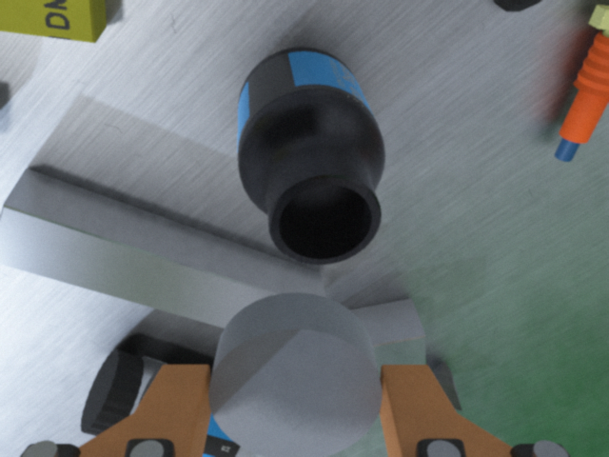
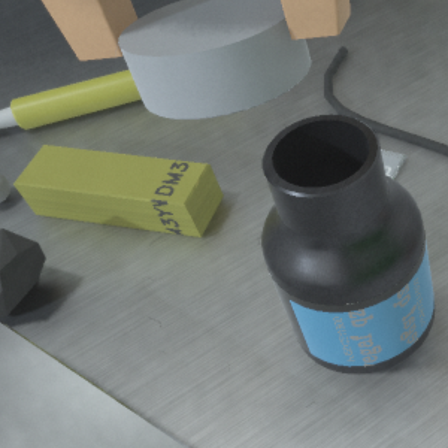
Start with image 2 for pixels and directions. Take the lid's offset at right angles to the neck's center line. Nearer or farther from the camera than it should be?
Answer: nearer
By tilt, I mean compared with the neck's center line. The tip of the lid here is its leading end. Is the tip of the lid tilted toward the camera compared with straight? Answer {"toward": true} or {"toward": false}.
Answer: {"toward": true}
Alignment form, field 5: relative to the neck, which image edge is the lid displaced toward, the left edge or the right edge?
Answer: Left edge
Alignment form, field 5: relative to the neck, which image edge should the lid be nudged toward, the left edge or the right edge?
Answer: Right edge
